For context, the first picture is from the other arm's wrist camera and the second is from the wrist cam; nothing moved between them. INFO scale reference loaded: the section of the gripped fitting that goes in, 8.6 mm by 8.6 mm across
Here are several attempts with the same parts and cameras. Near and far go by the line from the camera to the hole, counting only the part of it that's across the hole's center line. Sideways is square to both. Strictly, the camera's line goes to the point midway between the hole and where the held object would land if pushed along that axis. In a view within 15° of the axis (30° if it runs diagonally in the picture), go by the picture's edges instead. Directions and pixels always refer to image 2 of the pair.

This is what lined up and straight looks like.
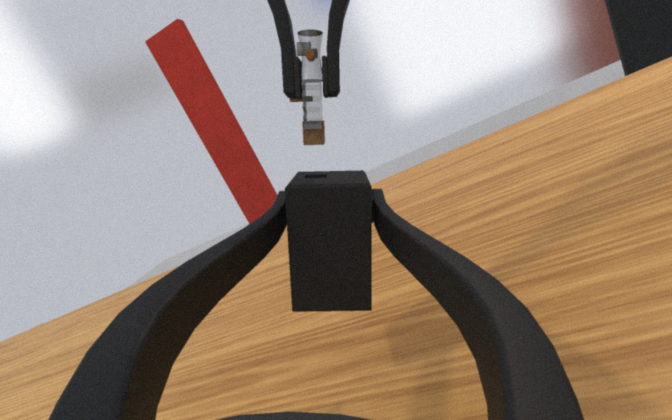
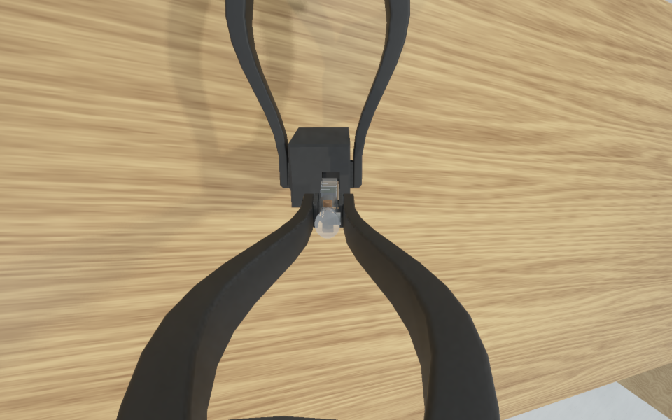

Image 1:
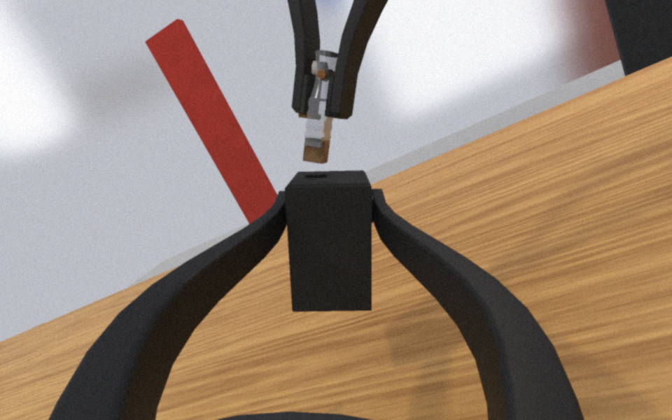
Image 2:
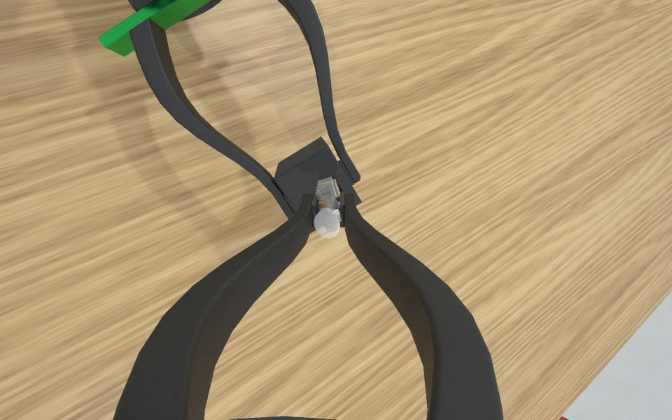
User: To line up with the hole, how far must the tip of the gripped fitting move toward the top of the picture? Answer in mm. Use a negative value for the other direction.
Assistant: -1.2
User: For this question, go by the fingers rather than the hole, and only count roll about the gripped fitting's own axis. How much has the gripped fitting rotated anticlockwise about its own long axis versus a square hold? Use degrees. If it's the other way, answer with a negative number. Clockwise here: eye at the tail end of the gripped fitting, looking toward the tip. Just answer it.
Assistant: +18
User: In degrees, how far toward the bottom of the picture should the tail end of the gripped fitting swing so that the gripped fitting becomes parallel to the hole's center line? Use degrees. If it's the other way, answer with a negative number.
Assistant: -6
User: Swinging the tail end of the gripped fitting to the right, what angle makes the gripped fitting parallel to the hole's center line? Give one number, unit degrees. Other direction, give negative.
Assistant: +7

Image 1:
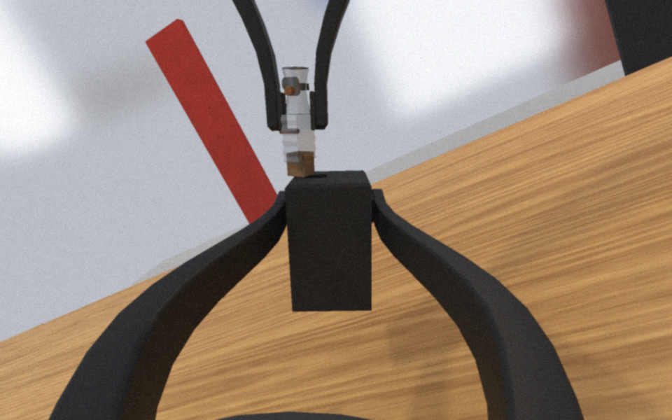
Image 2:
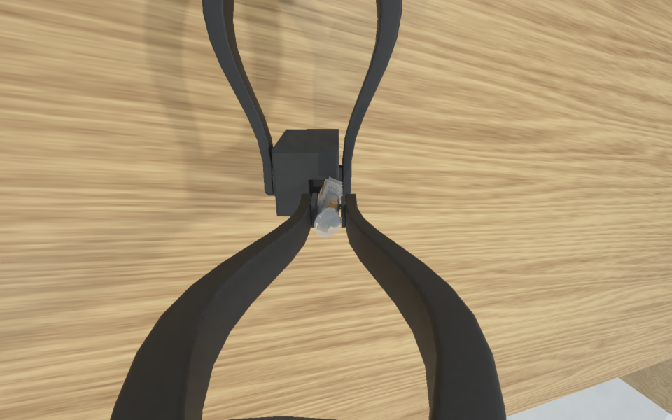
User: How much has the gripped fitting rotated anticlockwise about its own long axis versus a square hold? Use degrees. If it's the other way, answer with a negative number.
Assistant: -24
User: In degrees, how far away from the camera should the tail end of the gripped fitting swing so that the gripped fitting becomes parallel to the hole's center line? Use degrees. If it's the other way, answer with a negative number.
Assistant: +2

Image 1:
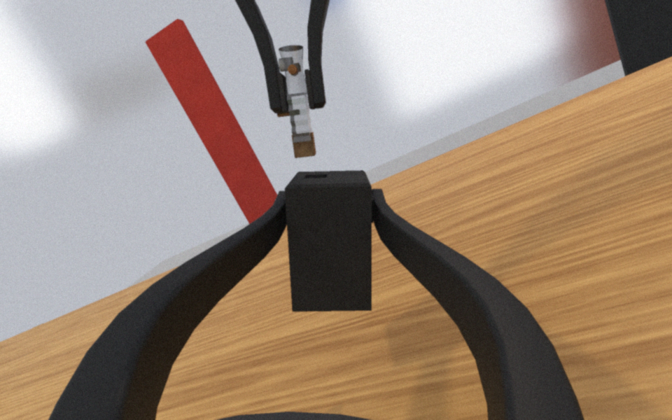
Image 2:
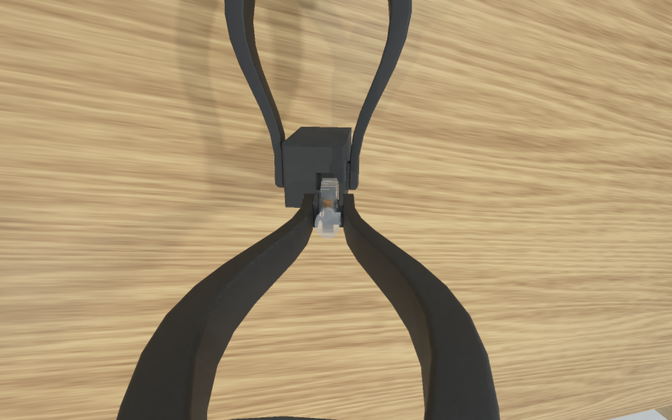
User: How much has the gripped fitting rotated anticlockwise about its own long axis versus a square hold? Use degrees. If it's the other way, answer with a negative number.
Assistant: 0
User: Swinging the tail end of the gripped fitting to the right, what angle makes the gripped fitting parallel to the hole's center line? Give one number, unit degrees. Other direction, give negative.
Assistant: -5

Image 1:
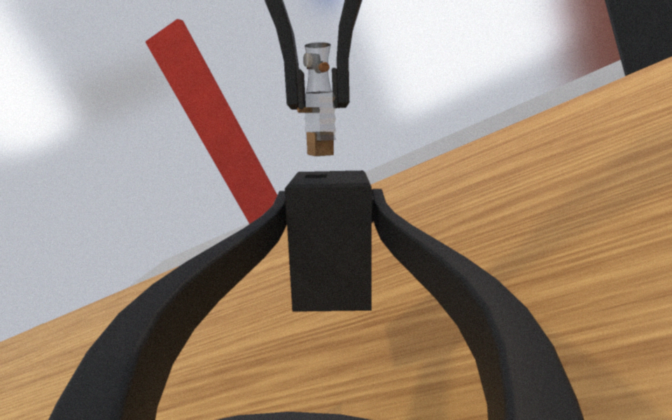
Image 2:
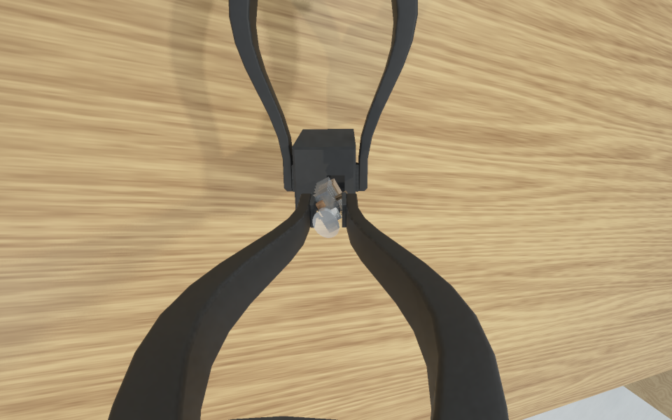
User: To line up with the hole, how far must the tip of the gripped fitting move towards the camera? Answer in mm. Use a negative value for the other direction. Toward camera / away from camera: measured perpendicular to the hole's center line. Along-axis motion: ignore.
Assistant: -0.2
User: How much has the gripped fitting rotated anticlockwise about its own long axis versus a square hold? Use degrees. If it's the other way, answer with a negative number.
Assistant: +29
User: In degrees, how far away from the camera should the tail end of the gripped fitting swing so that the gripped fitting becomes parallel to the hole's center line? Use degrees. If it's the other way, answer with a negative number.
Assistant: 0
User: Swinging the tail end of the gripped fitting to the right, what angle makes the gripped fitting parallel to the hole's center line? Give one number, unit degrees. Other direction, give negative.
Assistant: +1

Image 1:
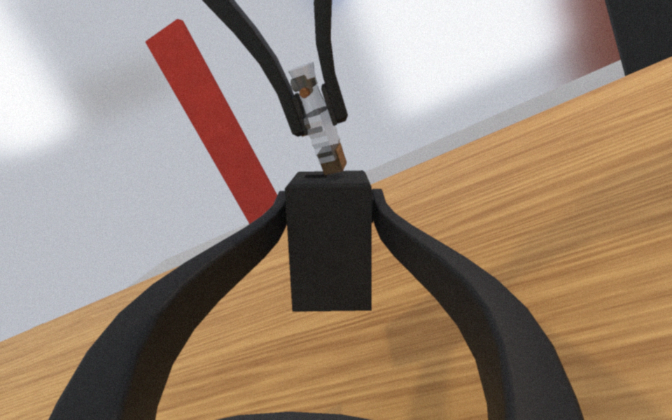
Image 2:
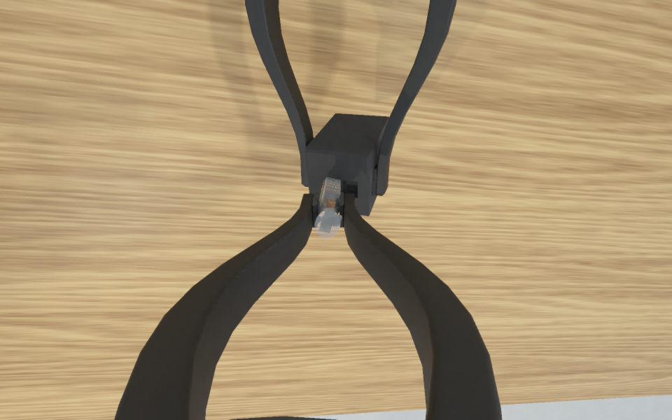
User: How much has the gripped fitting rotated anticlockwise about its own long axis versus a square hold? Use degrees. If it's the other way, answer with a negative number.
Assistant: -14
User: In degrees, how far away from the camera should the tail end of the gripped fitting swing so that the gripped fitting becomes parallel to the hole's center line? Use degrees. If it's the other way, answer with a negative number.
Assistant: +18
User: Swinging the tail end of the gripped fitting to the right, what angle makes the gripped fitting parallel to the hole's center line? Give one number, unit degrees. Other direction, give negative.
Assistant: -9
